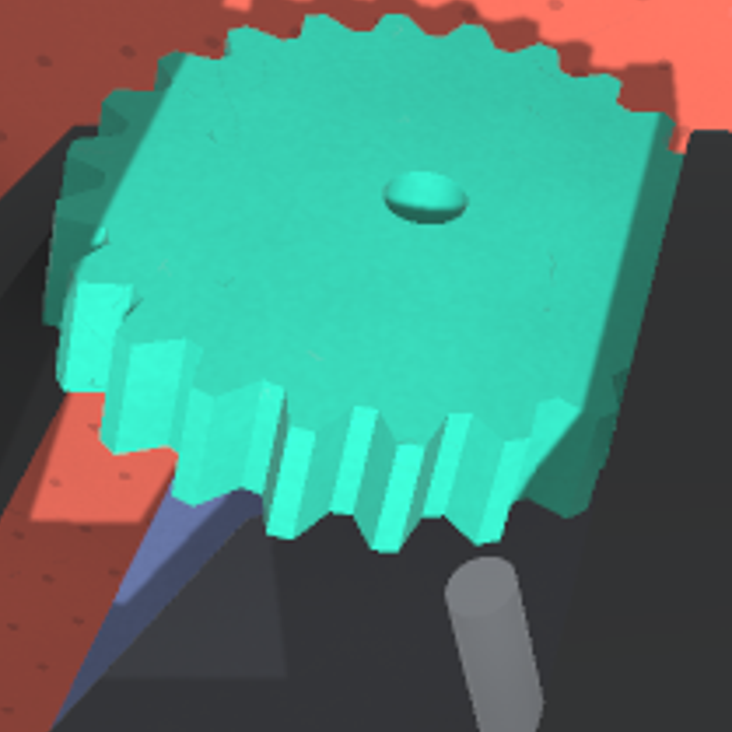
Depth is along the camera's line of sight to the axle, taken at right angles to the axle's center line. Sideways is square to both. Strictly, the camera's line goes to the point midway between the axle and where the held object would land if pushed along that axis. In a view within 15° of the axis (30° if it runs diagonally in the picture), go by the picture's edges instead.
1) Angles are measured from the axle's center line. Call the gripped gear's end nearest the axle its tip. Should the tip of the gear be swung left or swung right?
It should be swung right.
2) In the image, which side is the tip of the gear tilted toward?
Left
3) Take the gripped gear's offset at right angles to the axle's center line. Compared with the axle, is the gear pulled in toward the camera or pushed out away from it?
Pushed out
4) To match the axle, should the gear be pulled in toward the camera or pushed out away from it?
Pulled in
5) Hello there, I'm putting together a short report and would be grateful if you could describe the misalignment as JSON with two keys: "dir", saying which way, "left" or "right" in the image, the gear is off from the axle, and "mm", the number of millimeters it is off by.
{"dir": "left", "mm": 0.7}
